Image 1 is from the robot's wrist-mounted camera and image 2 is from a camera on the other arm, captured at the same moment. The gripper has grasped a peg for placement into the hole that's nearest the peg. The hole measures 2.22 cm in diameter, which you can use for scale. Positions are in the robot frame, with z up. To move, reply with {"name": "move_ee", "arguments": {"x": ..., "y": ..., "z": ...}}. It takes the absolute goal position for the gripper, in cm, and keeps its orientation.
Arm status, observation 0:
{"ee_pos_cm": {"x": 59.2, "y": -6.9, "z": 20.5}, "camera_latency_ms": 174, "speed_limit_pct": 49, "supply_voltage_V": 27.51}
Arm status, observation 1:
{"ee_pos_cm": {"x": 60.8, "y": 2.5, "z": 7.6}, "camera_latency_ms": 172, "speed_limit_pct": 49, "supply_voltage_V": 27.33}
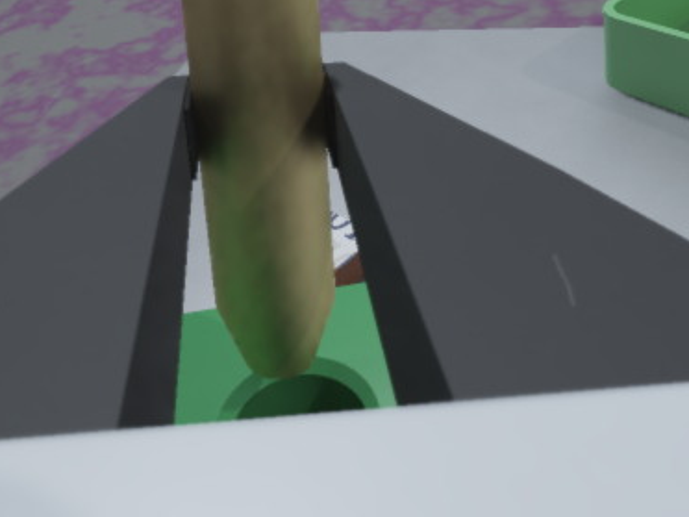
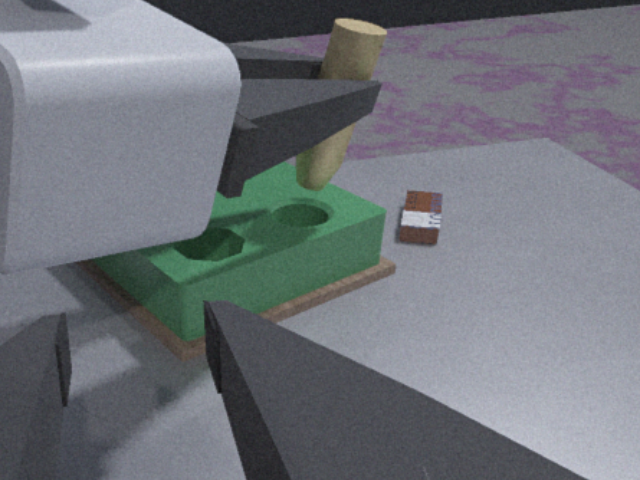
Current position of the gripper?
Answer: {"x": 60.8, "y": 2.5, "z": 7.6}
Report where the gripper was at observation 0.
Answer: {"x": 59.2, "y": -6.9, "z": 20.5}
